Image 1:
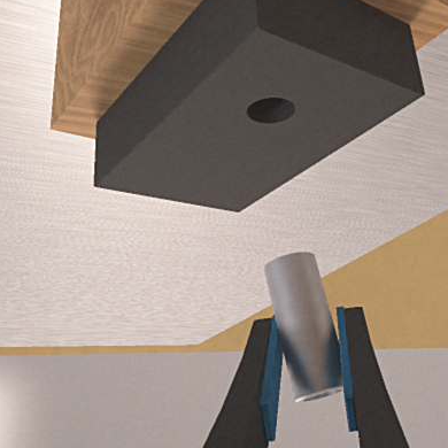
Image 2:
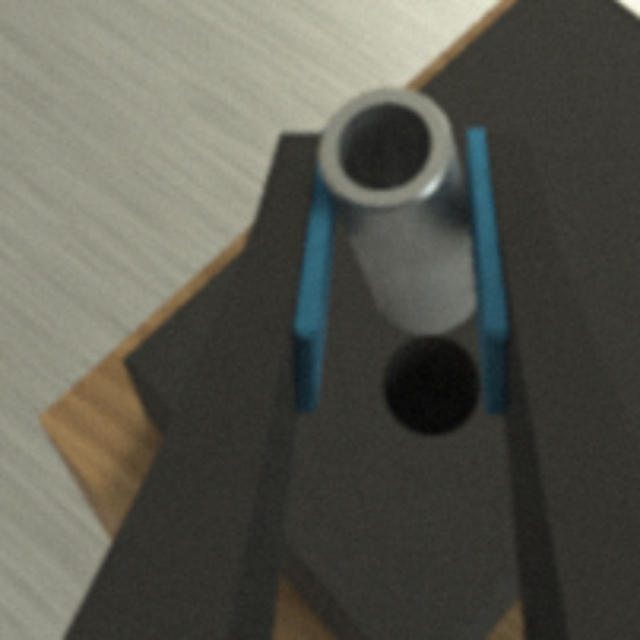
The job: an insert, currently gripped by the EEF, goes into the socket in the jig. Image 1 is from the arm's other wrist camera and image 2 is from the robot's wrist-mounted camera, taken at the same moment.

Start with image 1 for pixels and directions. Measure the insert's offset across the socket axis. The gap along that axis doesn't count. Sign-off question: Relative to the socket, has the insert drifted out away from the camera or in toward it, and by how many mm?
In toward the camera, 3.2 mm

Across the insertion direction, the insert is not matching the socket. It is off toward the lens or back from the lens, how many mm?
Toward the lens, 3.2 mm.

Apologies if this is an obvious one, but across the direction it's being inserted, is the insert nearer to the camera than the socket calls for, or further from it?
nearer

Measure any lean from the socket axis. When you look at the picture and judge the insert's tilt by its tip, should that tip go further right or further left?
The tip should go further right.

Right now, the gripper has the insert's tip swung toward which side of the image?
Left

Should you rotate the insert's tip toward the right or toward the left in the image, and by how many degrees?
Toward the right, 9°

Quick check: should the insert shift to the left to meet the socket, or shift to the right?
It should shift to the left.

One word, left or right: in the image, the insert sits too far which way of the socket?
right

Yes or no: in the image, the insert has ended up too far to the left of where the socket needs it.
No
